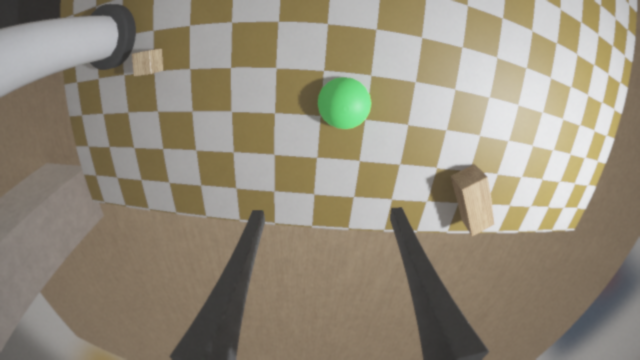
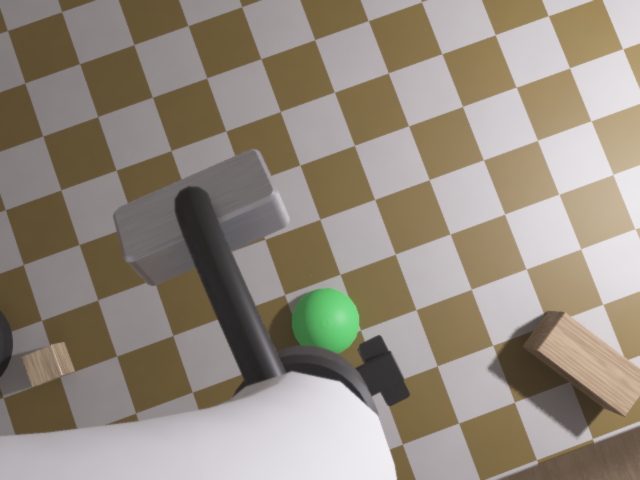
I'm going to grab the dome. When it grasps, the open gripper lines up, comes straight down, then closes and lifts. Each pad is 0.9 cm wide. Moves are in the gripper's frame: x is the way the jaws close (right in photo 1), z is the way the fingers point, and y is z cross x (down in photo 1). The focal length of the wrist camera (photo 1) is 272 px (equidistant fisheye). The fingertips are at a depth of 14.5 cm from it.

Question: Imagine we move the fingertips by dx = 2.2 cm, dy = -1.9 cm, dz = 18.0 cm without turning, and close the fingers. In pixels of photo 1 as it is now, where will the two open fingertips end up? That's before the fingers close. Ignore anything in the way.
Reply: (313, 105) and (375, 104)

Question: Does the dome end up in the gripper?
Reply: Yes.

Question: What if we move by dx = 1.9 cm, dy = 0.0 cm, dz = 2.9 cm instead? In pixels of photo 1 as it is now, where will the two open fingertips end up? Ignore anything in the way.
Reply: (302, 188) and (409, 185)

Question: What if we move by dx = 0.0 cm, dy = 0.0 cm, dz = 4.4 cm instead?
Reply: (276, 177) and (376, 175)

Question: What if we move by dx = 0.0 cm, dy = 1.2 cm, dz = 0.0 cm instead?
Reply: (267, 232) and (387, 230)

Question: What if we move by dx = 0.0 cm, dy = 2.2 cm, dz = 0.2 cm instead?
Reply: (270, 242) and (385, 240)

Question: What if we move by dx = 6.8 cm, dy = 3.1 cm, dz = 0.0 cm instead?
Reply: (381, 254) and (478, 245)

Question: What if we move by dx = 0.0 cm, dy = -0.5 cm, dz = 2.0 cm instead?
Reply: (269, 189) and (384, 186)

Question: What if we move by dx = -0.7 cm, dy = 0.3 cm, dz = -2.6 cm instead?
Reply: (241, 251) and (385, 250)

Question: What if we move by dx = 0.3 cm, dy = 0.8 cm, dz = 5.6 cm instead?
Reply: (284, 180) and (377, 178)
